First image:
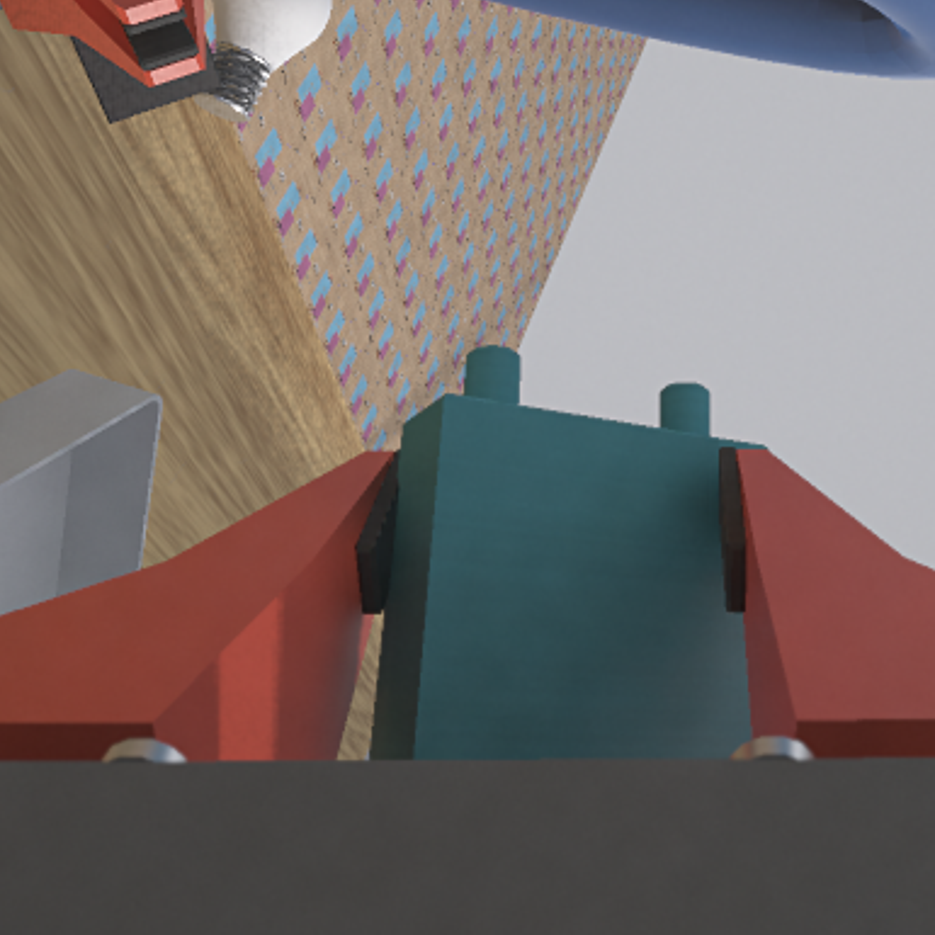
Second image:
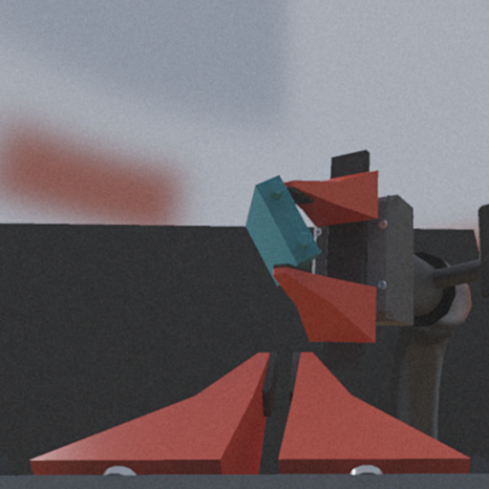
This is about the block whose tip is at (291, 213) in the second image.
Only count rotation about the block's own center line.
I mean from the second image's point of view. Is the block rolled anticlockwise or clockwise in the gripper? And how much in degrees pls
Anticlockwise, 32 deg
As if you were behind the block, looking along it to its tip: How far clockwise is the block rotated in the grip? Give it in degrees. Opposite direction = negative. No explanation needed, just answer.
+32
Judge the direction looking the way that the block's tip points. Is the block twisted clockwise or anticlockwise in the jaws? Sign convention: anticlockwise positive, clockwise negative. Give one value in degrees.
-32
